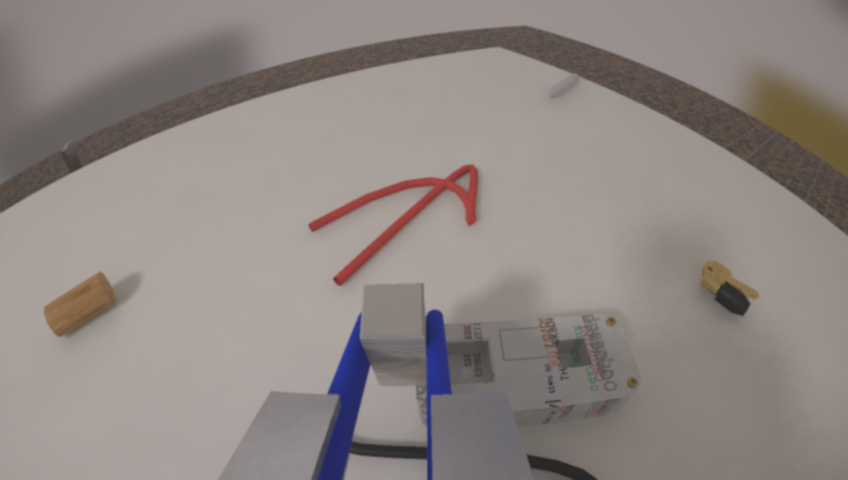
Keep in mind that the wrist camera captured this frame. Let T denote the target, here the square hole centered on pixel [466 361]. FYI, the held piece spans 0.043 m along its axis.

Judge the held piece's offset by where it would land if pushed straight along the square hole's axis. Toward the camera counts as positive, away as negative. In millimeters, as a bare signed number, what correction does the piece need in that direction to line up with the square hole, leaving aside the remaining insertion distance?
-7.6

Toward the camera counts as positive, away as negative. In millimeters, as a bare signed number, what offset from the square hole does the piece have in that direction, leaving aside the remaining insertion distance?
7.6

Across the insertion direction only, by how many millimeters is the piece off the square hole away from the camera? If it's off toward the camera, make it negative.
-7.6 mm

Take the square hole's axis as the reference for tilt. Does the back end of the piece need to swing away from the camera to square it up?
Yes

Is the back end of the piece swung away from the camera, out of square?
No

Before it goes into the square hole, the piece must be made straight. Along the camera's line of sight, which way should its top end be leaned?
Away from the camera

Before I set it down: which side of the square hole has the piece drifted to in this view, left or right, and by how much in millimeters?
Left, 24.1 millimeters

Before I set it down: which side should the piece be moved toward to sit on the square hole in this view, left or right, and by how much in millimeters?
Right, 24.1 millimeters

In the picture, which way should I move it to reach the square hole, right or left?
right
